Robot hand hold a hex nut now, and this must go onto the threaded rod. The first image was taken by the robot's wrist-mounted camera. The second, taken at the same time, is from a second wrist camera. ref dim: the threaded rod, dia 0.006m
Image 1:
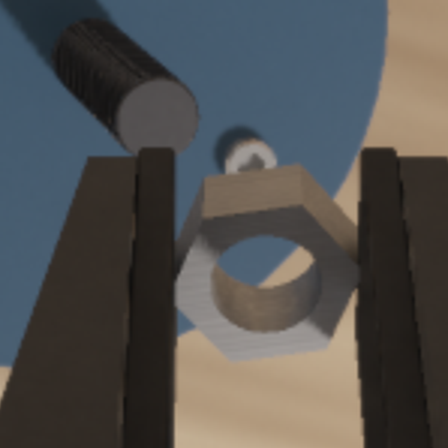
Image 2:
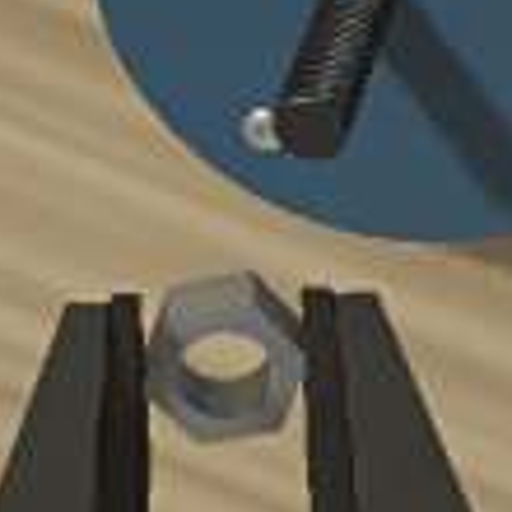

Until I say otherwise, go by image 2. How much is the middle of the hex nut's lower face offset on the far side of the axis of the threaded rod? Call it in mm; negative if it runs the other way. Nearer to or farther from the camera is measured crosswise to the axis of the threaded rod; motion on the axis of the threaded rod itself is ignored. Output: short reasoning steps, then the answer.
Image 2: leading end at (224, 337), threaded rod at (308, 131)
Image 1: leading end at (264, 239), threaded rod at (158, 120)
Let g be the gap along the axis, d the offset away from image 2's camera, and s the offset to the right in image 2
s ≈ -0.4 mm
In image 2 it looks 14.7 mm out along the axis: 0.64 g + 0.77 d = 14.7
In image 1 it looks 0.8 mm across the axis (down is positive): -0.88 d + 0.48 s = 0.8
Solving: g = 24.3 mm, d = -1.1 mm
Answer: -1.1
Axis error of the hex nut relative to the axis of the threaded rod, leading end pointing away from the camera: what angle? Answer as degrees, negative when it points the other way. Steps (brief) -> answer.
Leading end at (224, 337)
10 mm back along its center line: (226, 415)
If it were straight, that would be at (184, 442)
The difference has a component of 32.0 px towards the camera
At about 10.77 px/mm, that's 32.0 / 10.77 = 3.0 mm
Its tail end leans asin(3.0 / 10) = 17° that way, so its leading end points away from the camera
Answer: 17
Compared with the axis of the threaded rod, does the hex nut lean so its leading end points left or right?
Left
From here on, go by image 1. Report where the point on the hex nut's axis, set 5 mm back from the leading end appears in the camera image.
(265, 284)
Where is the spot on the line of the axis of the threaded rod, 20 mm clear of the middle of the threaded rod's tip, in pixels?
(242, 199)
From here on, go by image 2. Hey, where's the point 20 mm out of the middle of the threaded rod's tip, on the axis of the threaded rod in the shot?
(241, 307)
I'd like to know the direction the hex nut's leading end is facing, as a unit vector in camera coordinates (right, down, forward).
[0.00, -0.50, 0.87]
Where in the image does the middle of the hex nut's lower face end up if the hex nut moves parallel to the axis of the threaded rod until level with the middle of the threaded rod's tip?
(307, 118)
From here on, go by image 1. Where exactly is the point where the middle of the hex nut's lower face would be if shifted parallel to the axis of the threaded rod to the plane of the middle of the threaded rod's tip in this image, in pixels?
(158, 137)
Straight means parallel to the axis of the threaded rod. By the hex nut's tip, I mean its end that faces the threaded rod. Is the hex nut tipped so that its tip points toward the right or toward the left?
Its tip points toward the right.
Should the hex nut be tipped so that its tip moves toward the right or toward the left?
Its tip should move toward the left.
